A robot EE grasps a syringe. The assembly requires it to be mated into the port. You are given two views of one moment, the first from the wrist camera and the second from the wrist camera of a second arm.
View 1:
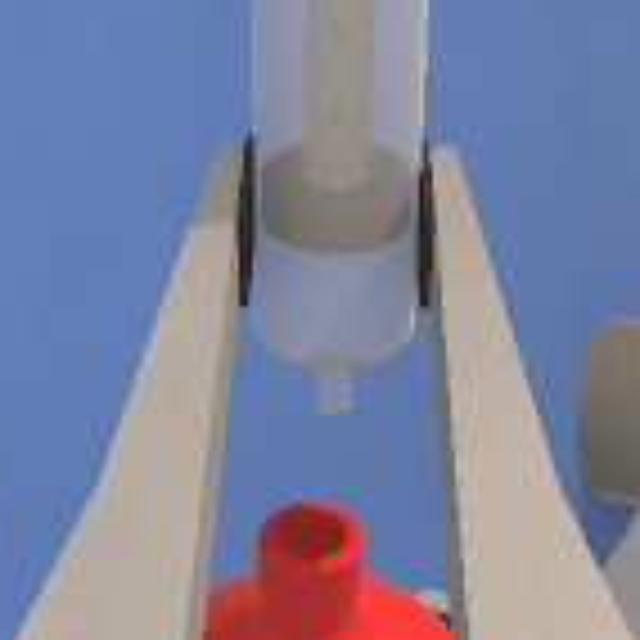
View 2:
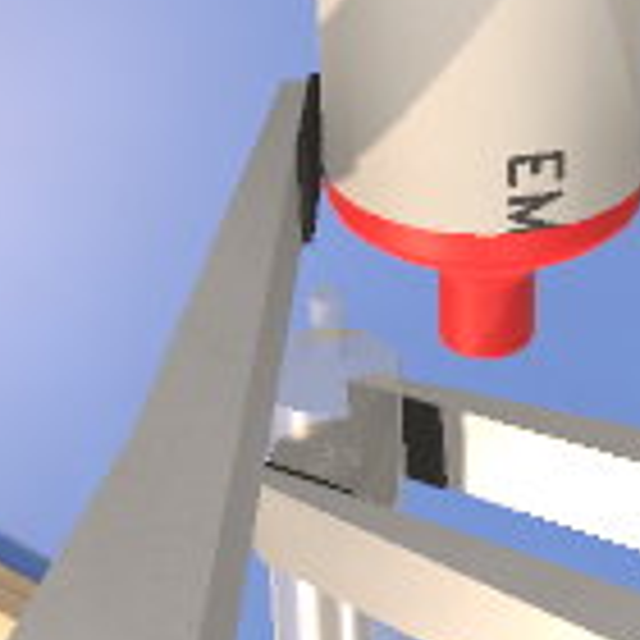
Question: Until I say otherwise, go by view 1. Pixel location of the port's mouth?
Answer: (311, 533)
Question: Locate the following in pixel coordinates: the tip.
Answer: (332, 405)
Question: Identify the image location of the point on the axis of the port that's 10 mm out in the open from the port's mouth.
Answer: (313, 462)
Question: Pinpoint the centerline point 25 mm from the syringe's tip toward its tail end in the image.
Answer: (335, 234)
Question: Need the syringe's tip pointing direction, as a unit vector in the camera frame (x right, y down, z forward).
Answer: [-0.04, 0.91, 0.41]
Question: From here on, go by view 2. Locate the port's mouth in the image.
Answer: (486, 333)
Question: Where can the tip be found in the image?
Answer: (324, 292)
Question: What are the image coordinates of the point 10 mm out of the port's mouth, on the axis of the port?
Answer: (486, 398)
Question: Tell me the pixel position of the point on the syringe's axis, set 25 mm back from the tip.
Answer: (332, 444)
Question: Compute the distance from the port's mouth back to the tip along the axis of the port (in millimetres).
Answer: 0.4
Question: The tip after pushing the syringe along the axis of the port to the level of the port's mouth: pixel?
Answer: (324, 289)
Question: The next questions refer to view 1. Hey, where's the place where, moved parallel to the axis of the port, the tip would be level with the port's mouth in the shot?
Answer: (332, 407)
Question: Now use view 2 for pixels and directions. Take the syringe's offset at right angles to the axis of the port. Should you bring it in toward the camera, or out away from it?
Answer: In toward the camera
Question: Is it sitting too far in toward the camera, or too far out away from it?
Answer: Too far out away from it
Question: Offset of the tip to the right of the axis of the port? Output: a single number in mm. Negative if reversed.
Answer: -21.1
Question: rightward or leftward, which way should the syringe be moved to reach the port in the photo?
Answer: rightward
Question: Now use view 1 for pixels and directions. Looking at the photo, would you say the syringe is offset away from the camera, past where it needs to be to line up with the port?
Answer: Yes
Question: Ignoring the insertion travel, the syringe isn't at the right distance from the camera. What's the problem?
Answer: It's too far from the camera.
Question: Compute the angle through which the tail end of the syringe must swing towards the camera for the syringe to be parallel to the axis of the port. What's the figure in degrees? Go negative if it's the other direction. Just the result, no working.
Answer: 0
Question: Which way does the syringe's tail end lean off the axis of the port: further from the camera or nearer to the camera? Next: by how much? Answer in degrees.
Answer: 0 deg
